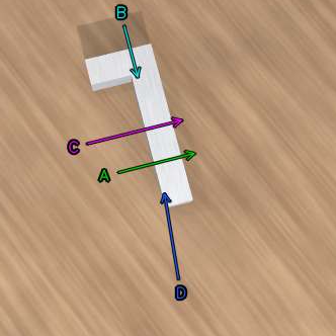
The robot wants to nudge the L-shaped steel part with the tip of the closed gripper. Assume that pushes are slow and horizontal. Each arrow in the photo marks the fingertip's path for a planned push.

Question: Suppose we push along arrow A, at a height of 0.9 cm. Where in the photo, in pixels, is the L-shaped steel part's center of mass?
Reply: (147, 114)

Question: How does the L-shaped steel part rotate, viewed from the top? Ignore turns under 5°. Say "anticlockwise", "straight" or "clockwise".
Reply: anticlockwise
